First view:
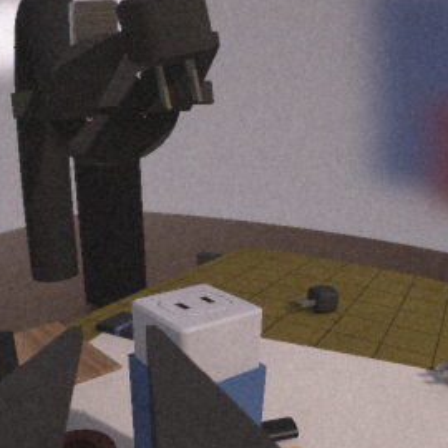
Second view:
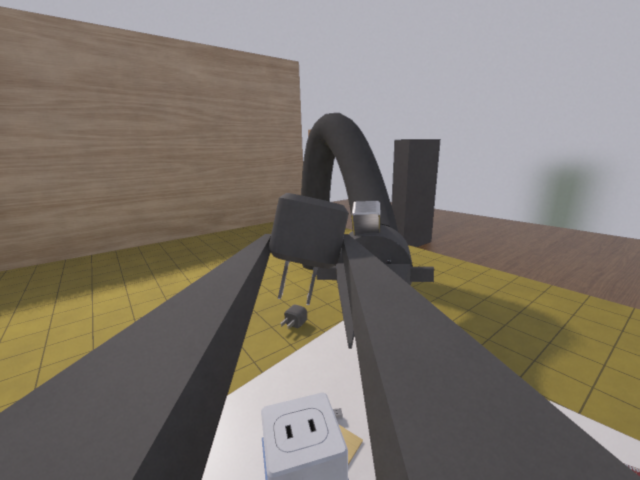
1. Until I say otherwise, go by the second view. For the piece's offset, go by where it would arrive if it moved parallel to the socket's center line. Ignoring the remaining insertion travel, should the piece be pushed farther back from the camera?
Yes.
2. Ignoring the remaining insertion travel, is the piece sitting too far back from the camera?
No.
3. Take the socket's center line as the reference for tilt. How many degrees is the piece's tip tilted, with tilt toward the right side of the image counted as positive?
-15°
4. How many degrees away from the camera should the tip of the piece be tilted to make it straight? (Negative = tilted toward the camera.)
12°
